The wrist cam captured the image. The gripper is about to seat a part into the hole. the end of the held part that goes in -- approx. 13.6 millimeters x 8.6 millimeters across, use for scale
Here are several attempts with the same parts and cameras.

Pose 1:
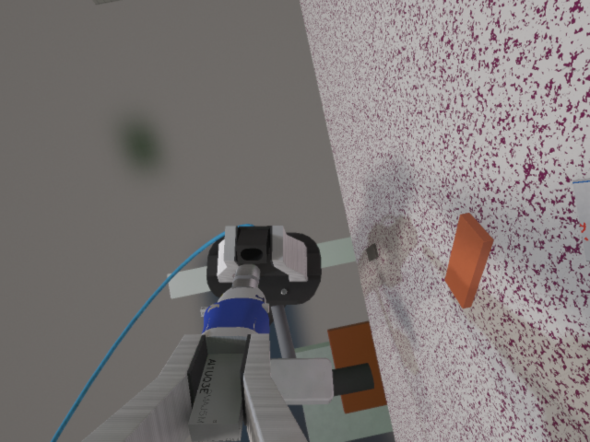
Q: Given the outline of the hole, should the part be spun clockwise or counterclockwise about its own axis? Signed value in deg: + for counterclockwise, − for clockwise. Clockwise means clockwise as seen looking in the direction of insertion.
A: 0.0
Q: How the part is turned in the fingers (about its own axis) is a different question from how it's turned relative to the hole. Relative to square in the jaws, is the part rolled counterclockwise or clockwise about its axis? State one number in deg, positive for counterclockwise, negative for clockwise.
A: 0.0
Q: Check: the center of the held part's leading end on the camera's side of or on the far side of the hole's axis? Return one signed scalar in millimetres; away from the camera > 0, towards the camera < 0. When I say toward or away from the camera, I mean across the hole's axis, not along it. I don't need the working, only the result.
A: 0.0

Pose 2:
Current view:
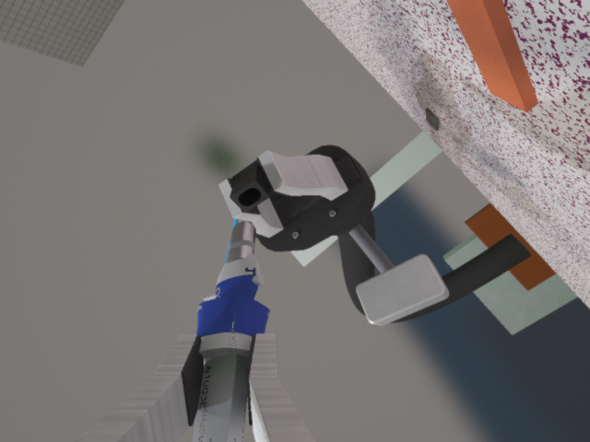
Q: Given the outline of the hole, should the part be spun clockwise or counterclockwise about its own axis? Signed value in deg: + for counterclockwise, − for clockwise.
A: 5.3
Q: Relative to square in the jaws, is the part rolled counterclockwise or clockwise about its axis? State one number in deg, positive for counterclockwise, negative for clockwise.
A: 30.5
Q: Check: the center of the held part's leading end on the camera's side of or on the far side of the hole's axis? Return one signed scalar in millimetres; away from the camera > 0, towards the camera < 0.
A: 6.5

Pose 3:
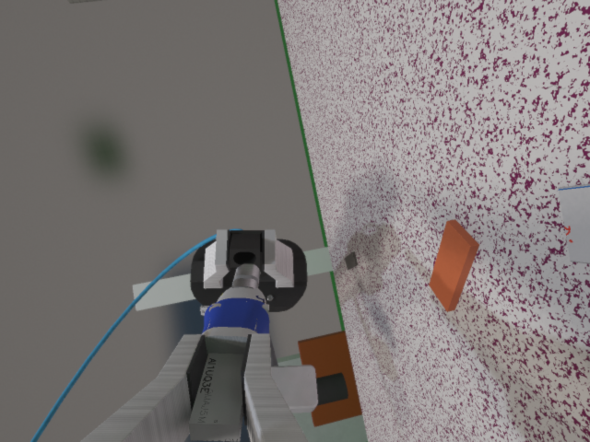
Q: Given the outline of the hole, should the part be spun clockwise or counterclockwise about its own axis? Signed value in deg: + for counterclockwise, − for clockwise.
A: 0.3
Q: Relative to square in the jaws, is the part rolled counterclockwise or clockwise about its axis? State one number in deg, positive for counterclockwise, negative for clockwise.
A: -3.3
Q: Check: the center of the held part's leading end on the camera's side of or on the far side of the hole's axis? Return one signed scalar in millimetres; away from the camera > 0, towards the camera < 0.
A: -1.3
